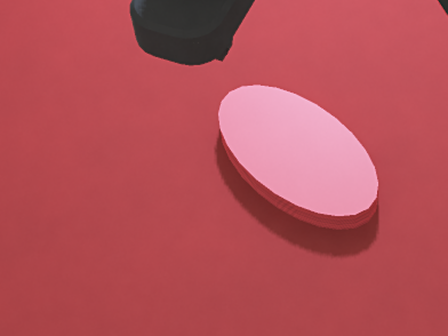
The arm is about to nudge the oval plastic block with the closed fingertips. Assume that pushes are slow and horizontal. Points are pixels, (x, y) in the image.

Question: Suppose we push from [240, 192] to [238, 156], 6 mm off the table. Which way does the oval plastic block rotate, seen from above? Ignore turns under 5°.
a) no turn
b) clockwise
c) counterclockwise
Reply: b
